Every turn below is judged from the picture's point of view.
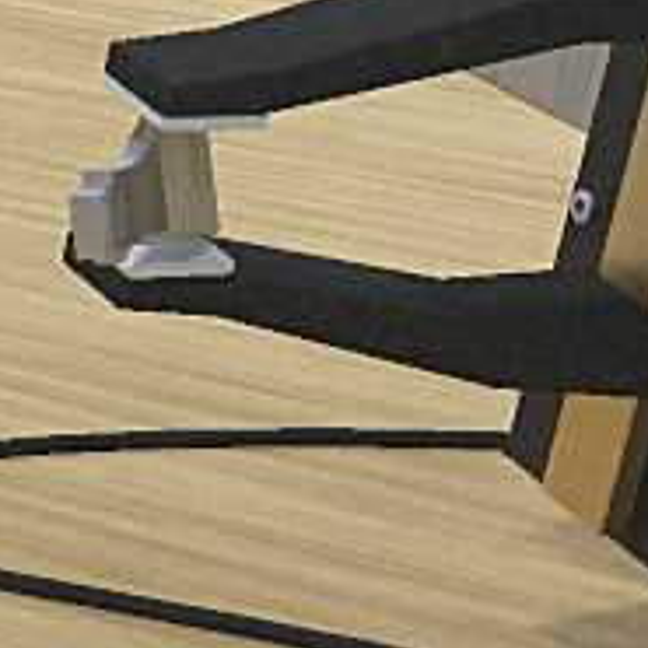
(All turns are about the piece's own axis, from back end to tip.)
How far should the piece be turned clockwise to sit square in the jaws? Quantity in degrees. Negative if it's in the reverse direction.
21
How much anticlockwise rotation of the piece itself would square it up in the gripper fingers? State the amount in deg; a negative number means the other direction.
-21
